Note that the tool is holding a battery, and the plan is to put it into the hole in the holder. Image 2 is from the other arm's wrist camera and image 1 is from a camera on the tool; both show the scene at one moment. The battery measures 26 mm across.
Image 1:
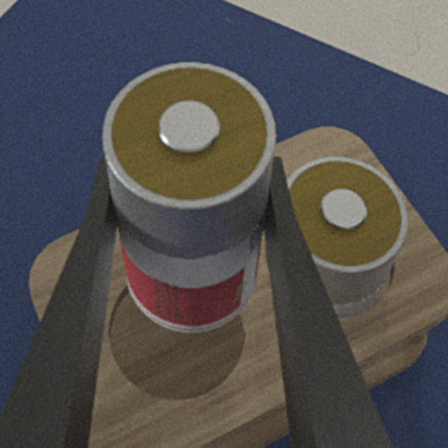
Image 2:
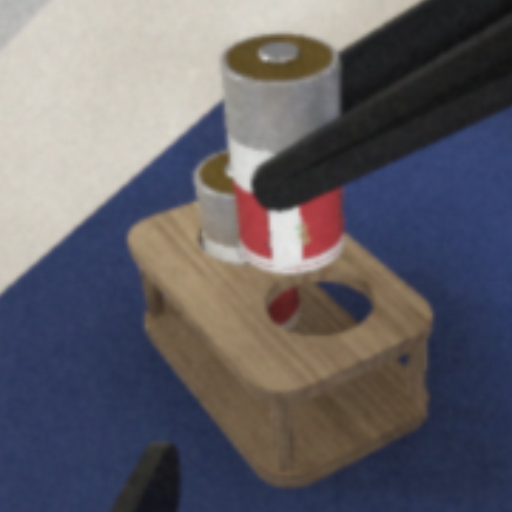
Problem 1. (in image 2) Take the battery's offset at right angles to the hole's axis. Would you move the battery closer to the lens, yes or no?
Yes
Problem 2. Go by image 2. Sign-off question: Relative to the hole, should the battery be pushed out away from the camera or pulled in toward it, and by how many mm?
In toward the camera, 2.6 mm
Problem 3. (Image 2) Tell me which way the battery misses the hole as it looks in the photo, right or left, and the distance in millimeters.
Left, 6.1 millimeters
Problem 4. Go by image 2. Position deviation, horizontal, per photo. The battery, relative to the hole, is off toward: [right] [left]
Left
